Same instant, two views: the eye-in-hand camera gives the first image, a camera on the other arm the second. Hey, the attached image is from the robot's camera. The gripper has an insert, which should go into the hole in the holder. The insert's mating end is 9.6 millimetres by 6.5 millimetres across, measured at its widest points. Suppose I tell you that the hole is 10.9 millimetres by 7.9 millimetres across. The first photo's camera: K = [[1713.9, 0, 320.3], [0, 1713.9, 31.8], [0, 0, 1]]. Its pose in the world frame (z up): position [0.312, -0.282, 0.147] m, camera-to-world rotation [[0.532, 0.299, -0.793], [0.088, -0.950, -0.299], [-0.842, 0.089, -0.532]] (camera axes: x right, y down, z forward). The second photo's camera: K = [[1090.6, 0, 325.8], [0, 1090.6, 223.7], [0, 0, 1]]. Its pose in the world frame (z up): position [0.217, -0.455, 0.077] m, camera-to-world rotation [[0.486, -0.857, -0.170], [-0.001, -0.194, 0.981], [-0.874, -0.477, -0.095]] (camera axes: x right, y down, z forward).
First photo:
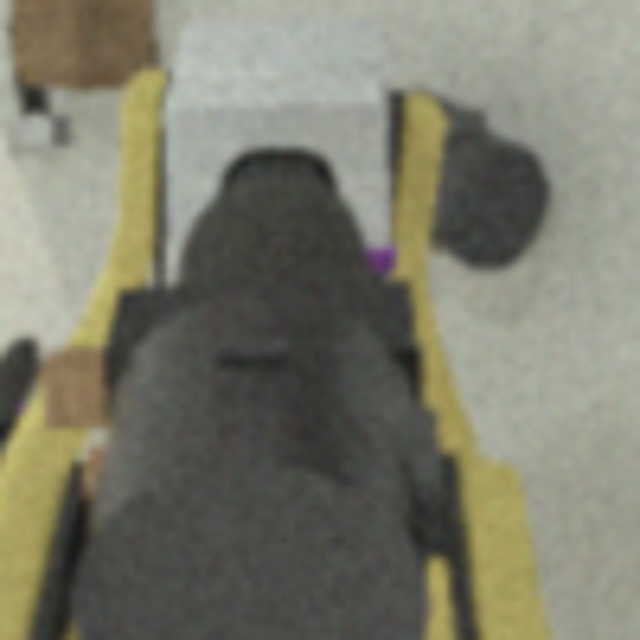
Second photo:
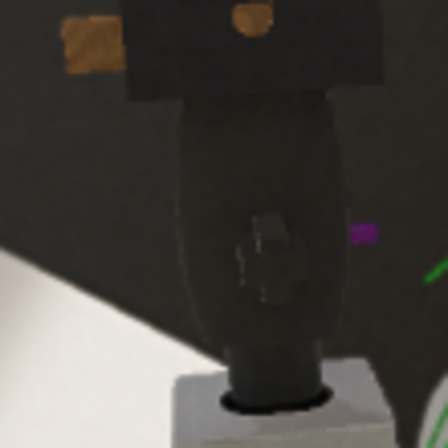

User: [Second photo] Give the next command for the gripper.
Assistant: It's lined up and straight, so guide it straight in.
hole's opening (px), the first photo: (279,188)
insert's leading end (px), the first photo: (278,184)
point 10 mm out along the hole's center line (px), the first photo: (276,233)
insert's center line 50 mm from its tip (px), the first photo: (259,480)
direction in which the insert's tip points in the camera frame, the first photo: [0.00, -0.34, 0.94]
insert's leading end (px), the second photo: (276,393)
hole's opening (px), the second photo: (276,396)
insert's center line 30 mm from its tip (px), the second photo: (255,105)
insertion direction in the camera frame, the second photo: [0.05, 0.97, 0.24]
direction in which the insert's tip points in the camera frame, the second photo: [0.06, 0.97, 0.23]
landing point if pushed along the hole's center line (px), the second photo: (276,395)
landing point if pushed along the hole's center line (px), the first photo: (278,184)
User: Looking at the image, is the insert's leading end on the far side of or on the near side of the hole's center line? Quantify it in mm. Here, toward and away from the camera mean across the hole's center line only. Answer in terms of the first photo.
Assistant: near side, 0.4 mm
